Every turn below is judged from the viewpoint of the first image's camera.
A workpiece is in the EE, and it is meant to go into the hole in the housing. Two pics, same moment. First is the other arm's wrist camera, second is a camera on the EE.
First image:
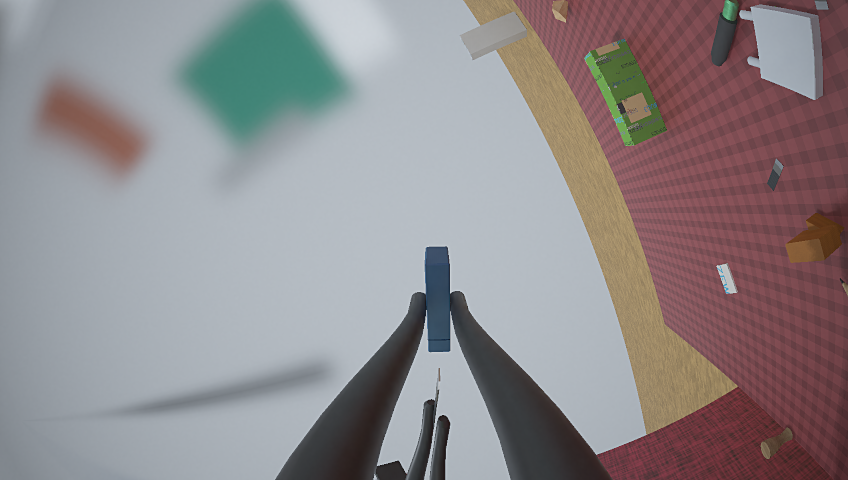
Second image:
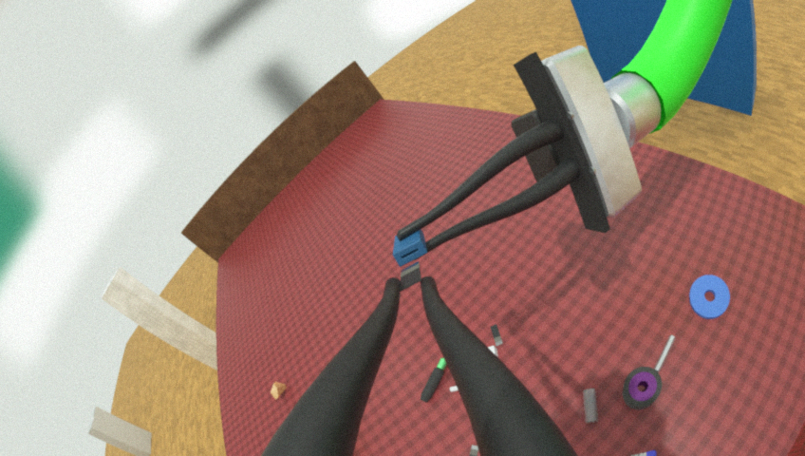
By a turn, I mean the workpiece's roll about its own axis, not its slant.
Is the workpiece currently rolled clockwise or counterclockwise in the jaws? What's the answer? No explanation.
clockwise
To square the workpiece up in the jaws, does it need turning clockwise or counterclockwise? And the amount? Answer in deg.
counterclockwise, 27 degrees
